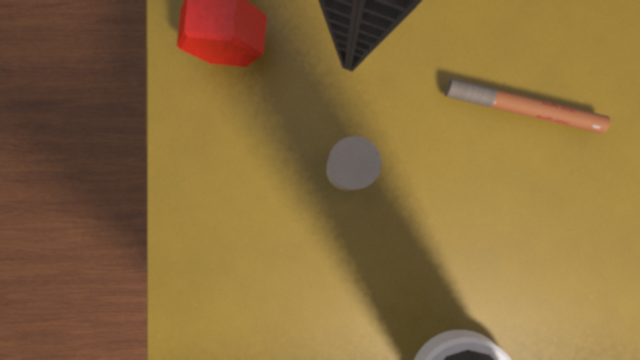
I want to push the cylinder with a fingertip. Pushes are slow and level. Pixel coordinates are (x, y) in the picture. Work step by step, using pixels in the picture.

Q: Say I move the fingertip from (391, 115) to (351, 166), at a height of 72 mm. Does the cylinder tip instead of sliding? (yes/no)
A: Center of mass: (350, 166)
The push is 72 mm up, and the edge of the base is 18 mm past the center of mass.
Tipping takes table friction over about 0.2, and most tables have more.
Answer: yes
